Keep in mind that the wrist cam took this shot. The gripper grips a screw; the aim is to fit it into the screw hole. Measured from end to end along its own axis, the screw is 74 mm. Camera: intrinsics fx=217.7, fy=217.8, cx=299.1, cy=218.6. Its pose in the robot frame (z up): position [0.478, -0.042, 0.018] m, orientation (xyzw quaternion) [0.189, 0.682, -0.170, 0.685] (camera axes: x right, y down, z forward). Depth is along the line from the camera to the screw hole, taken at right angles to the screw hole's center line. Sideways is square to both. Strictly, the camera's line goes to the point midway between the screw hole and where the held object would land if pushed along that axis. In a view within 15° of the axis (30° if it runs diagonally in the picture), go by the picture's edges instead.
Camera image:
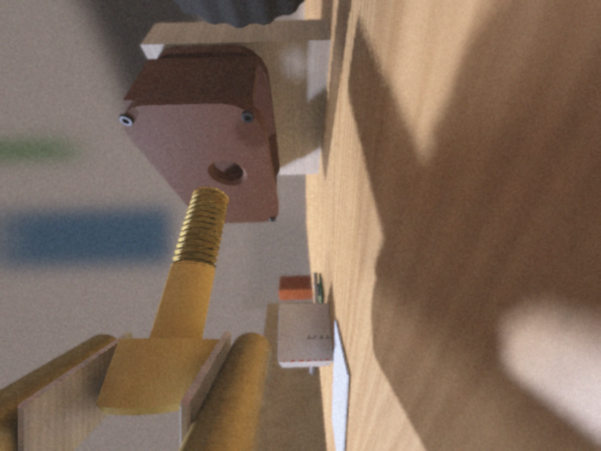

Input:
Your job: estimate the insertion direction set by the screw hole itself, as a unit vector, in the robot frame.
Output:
[0.00, -1.00, 0.00]
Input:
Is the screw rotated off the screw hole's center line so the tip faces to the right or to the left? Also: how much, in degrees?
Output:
1° right
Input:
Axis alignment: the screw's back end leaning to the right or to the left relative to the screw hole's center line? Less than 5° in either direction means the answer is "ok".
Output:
ok
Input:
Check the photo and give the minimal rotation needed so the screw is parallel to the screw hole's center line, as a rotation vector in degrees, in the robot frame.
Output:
[-1, 0, -1]
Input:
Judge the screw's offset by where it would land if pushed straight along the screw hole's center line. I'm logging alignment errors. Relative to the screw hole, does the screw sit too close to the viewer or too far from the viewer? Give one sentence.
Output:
It sits too close to the viewer.
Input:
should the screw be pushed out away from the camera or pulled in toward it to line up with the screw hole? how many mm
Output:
pushed out away from the camera, 8 mm
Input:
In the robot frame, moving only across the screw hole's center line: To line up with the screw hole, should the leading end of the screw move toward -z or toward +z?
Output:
-z
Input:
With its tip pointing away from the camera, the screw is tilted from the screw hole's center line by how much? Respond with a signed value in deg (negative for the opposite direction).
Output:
1
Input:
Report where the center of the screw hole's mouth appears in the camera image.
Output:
(227, 173)
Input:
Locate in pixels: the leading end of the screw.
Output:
(211, 196)
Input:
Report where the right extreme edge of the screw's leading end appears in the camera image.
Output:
(227, 200)
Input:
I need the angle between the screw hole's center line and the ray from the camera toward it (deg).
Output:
51
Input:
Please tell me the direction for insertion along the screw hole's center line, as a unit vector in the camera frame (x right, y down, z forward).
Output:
[-0.03, -0.87, 0.49]
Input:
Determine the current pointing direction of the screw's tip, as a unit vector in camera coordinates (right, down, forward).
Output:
[-0.01, -0.86, 0.51]
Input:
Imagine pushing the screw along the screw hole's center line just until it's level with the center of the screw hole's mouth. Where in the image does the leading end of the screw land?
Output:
(218, 161)
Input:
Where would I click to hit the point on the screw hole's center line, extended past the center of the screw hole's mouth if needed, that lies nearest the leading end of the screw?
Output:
(221, 207)
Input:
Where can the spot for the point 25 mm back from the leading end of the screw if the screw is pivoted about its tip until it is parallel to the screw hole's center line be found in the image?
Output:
(200, 247)
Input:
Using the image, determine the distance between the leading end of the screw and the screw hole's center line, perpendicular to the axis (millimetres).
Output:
9
